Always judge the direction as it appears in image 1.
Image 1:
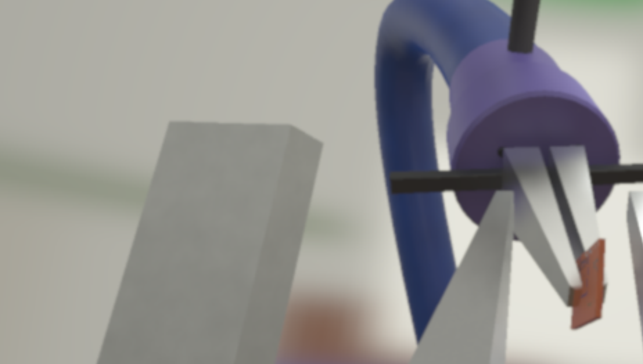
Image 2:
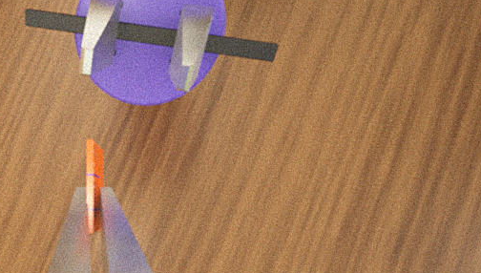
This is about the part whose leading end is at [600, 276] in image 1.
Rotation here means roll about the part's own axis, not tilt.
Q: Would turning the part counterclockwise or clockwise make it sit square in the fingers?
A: Counterclockwise
